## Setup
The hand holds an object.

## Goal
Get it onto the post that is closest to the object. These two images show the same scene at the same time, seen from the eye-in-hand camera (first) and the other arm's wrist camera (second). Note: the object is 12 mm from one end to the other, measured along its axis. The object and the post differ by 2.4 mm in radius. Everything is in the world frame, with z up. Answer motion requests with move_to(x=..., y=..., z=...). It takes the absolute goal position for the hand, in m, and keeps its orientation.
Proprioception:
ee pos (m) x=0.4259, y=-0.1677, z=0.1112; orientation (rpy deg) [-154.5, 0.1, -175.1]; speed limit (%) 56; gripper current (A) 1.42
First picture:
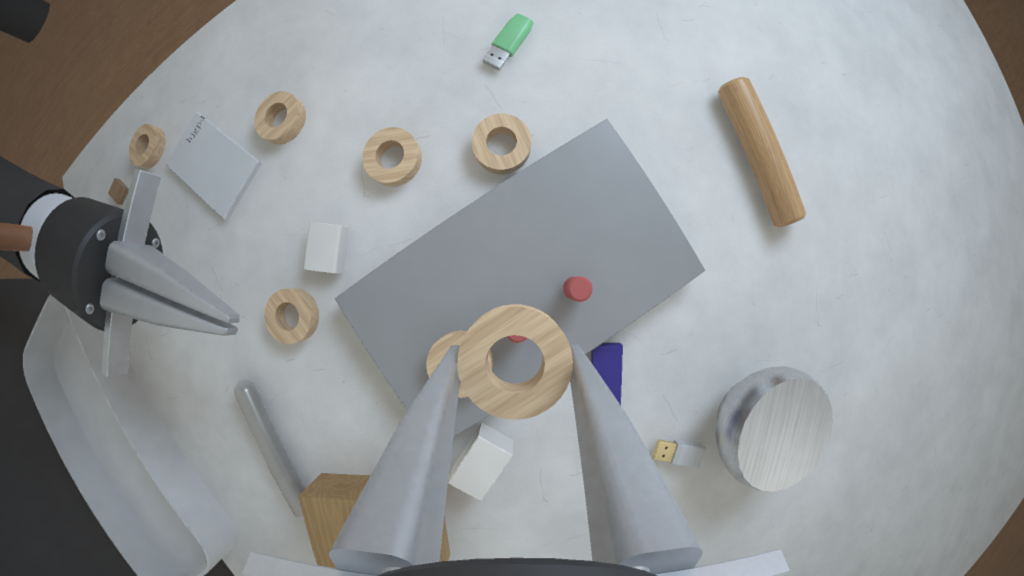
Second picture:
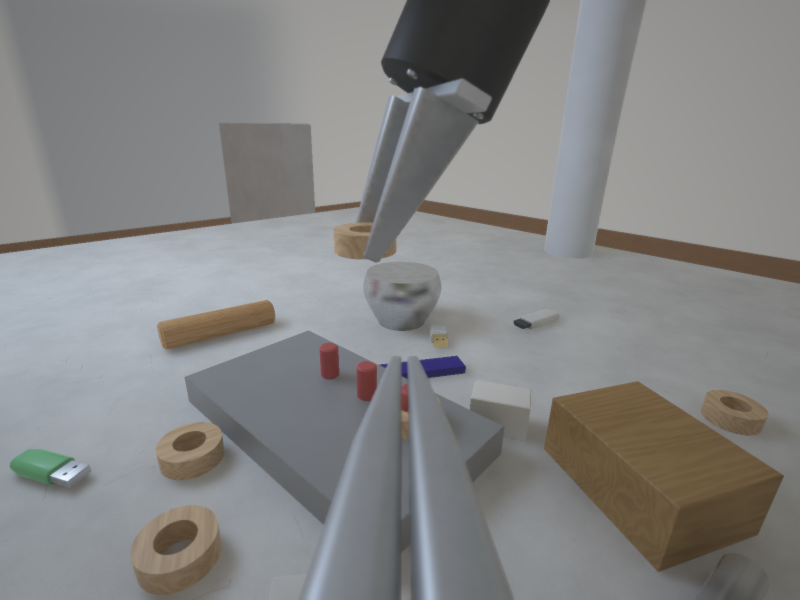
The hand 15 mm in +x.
move_to(x=0.4409, y=-0.1677, z=0.1112)
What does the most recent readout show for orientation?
[-154.5, 0.1, -175.1]
